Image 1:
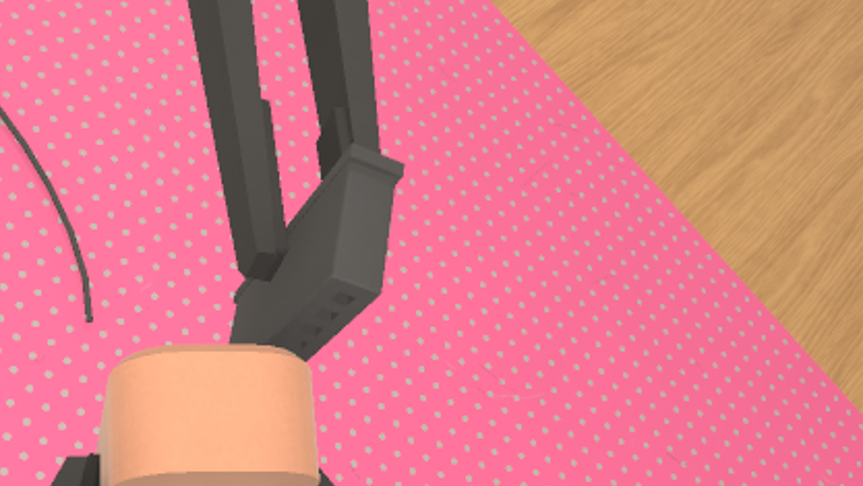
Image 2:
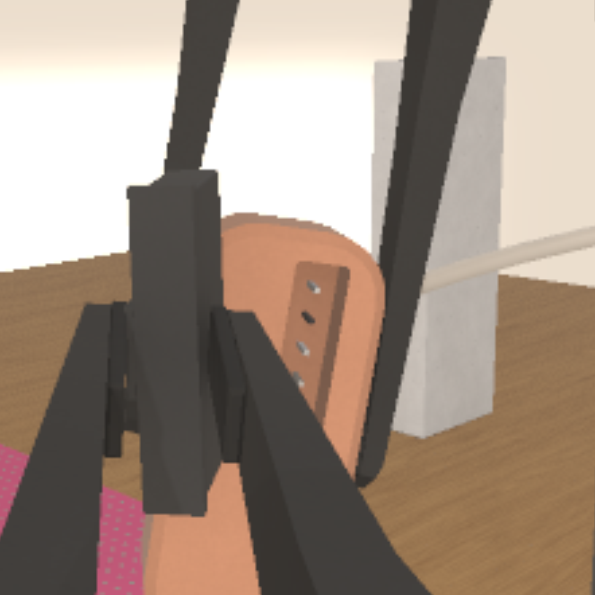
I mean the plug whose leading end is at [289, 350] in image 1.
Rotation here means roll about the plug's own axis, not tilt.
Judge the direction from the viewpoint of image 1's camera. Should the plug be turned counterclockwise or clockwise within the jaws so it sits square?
counterclockwise

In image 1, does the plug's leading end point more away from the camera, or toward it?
toward
